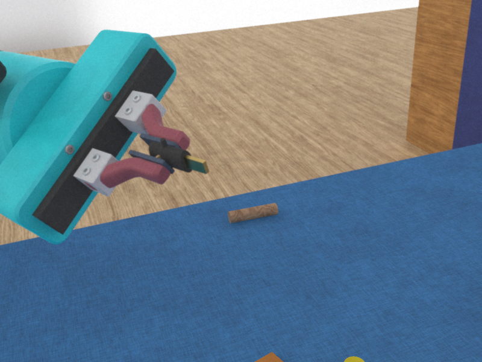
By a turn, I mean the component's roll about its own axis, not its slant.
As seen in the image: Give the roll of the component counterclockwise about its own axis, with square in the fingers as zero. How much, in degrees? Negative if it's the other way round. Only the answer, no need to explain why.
-22.2
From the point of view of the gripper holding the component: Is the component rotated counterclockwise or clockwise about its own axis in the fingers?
counterclockwise
